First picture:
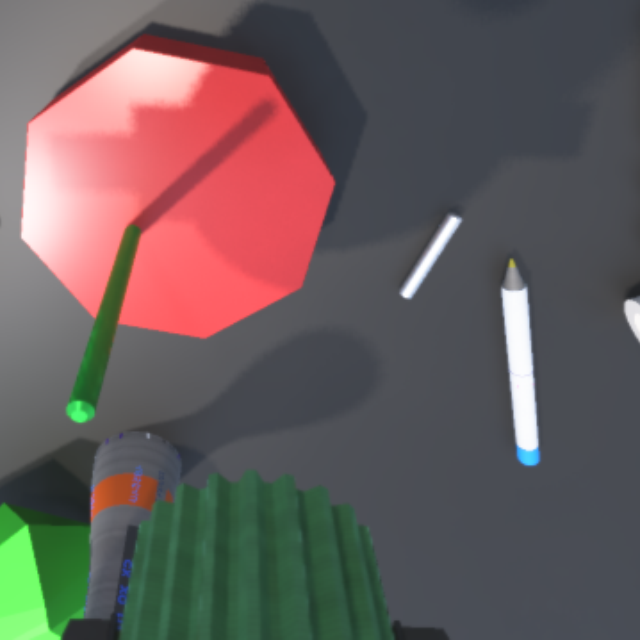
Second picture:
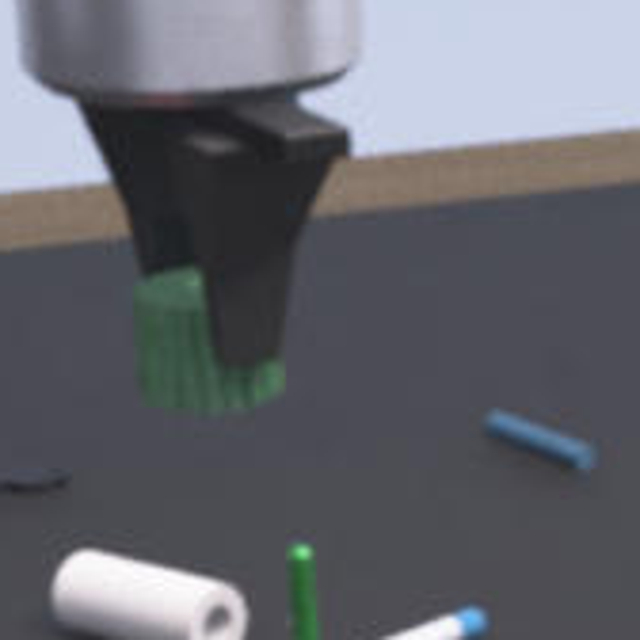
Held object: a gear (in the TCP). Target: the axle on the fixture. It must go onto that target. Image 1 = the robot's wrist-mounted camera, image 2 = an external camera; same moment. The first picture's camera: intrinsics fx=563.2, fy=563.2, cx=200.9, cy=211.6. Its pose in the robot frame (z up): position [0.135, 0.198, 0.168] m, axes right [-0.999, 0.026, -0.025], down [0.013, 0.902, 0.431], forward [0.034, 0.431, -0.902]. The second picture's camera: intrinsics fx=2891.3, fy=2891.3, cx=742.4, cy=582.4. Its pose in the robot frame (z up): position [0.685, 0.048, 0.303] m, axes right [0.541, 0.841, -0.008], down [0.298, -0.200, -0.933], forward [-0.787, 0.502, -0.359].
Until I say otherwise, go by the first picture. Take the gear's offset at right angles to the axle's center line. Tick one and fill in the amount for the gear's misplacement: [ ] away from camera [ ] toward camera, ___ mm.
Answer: Toward camera, 9 mm
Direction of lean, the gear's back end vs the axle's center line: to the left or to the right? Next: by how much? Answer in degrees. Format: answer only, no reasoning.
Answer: 2 degrees left
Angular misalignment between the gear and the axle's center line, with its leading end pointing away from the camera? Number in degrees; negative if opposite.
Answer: 1
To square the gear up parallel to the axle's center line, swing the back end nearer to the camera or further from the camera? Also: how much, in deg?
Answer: 1 degree further
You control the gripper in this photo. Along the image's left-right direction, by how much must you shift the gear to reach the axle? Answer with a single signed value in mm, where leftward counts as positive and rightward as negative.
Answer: +28 mm
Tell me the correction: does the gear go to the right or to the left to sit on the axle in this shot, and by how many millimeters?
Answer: To the left, 28 millimeters
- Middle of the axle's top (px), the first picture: [79, 416]
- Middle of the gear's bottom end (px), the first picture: [253, 555]
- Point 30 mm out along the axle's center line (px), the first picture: [27, 594]
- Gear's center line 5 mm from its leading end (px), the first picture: [254, 596]
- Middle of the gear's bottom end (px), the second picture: [212, 388]
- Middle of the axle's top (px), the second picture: [299, 547]
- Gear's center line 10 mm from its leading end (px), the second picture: [208, 343]
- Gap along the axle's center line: 28 mm
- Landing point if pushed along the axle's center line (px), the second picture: [222, 513]
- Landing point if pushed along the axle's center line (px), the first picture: [243, 395]
